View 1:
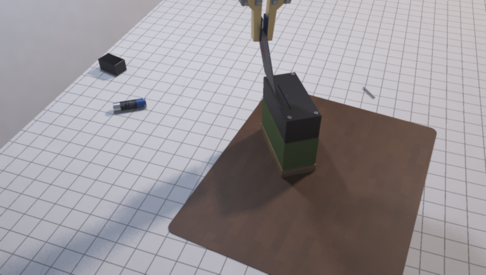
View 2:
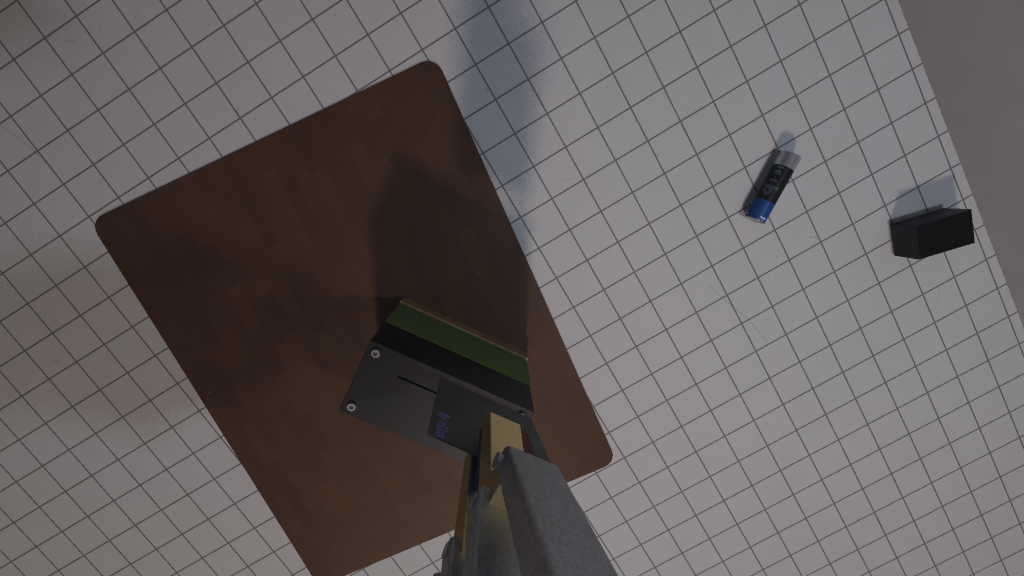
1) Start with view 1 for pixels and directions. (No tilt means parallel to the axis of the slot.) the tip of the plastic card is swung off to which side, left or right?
right
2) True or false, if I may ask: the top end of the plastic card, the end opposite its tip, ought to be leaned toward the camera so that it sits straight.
False
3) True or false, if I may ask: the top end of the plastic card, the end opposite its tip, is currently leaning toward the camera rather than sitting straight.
True
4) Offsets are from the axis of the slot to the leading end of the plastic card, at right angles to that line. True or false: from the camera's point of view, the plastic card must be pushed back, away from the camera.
False
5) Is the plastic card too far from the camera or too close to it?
Too far from the camera, by 15.4 mm.
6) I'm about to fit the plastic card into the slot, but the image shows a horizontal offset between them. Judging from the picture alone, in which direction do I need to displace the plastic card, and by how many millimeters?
Right, 18.7 mm.
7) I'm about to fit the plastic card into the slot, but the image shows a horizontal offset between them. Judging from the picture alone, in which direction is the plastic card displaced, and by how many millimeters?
Left, 18.7 mm.
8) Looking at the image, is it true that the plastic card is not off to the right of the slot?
Yes
